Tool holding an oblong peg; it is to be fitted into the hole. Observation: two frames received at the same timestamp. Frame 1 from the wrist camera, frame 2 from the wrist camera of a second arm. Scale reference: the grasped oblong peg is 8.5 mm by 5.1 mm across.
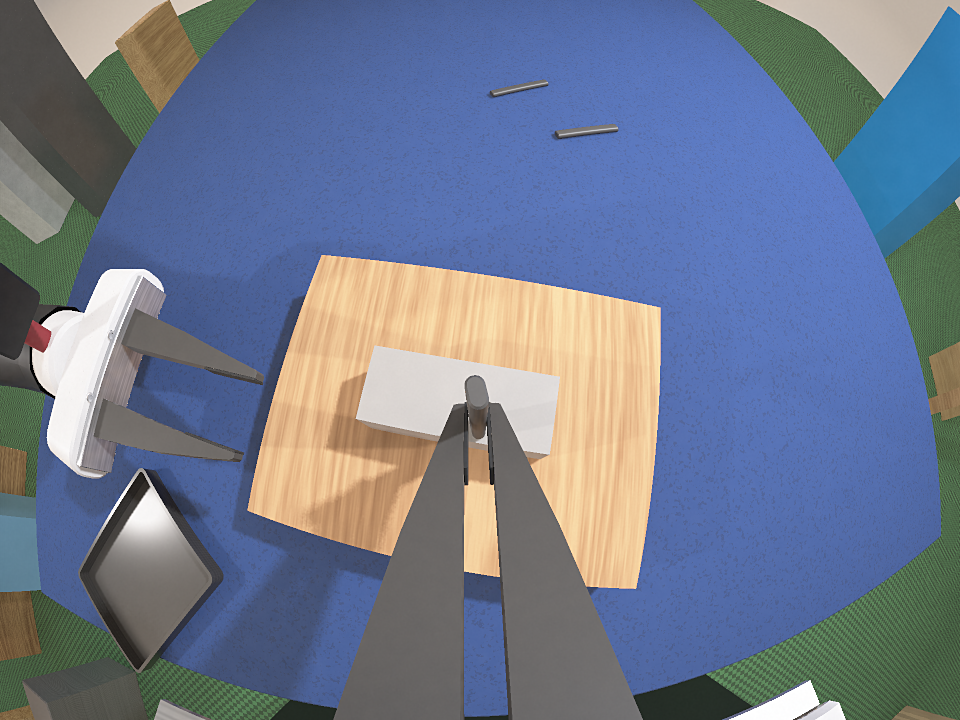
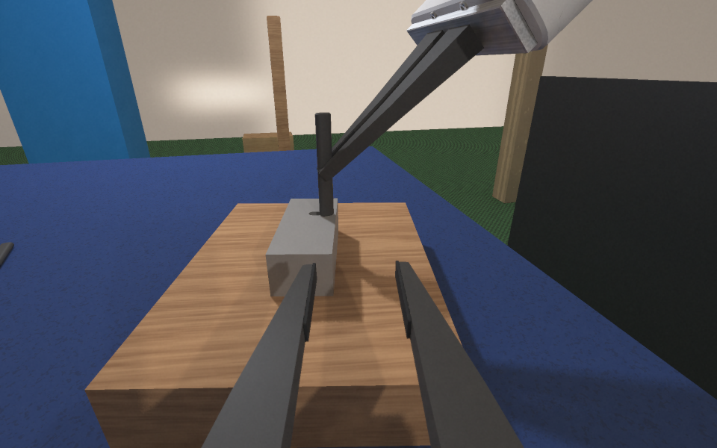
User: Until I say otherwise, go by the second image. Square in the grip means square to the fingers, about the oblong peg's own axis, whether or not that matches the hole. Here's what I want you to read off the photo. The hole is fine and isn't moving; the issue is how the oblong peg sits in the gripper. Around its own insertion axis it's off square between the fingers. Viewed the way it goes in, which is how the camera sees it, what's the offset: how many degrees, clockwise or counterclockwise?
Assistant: 12 degrees counterclockwise

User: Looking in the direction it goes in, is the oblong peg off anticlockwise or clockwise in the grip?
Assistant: anticlockwise

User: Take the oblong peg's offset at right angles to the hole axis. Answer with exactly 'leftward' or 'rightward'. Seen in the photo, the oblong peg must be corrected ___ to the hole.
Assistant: leftward

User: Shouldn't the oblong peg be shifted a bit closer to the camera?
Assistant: No

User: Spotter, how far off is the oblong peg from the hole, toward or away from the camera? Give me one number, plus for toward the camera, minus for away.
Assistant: +3.2 mm

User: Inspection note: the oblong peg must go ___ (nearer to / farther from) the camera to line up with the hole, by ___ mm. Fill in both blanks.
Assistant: Farther from, 3.2 mm

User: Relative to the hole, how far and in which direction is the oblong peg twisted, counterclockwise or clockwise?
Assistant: It's twisted 23° counterclockwise.
